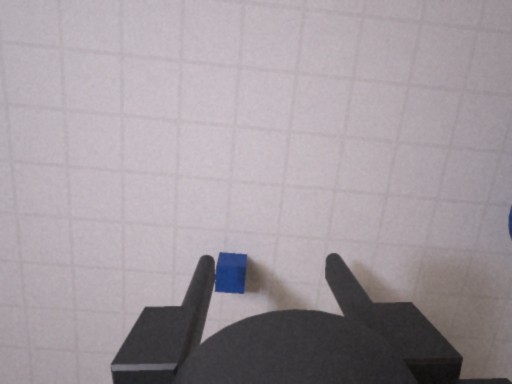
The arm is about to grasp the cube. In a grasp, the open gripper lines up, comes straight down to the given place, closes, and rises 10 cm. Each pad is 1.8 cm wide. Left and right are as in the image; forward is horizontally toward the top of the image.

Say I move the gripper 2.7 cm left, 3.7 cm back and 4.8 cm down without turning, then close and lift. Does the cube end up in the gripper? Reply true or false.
true
